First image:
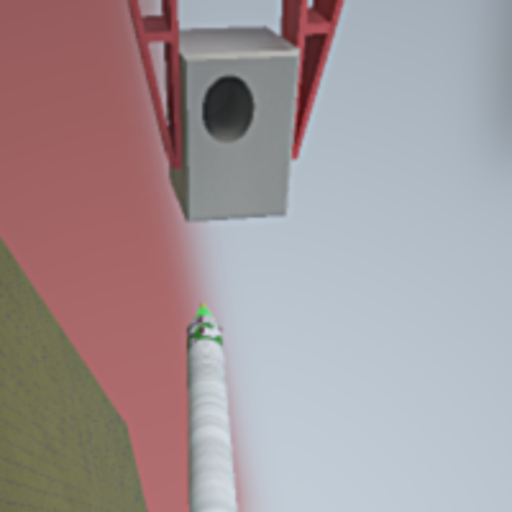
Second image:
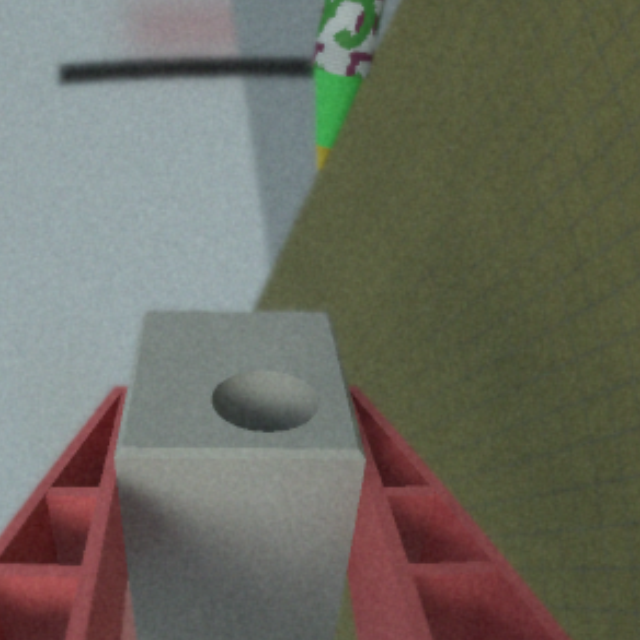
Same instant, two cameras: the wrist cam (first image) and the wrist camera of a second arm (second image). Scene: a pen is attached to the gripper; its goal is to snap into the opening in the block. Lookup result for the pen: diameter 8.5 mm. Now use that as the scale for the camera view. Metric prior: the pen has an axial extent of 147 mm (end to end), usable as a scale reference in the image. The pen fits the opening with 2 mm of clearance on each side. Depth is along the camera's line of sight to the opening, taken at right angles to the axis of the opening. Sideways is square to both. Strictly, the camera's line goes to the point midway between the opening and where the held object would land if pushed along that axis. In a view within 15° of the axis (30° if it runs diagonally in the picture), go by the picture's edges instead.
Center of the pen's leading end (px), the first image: (202, 304)
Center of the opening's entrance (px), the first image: (228, 110)
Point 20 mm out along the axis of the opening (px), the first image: (245, 133)
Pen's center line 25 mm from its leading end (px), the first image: (205, 351)
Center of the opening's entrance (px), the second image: (265, 399)
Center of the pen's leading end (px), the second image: (319, 169)
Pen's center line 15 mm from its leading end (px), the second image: (339, 73)
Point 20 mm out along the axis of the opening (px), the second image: (272, 240)
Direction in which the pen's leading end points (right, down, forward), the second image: [-0.14, 0.79, 0.60]
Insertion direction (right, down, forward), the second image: [0.00, 0.80, 0.60]
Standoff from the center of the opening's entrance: 16.7 mm
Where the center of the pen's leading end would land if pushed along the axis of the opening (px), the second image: (312, 269)
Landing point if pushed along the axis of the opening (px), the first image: (193, 278)
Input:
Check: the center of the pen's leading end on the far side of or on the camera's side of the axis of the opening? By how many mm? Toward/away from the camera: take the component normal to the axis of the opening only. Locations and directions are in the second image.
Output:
37.2 mm to the far side
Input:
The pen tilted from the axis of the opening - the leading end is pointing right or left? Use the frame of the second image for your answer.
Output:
Left
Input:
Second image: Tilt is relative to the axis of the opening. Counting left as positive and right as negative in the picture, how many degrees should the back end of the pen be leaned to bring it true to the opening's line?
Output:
8°
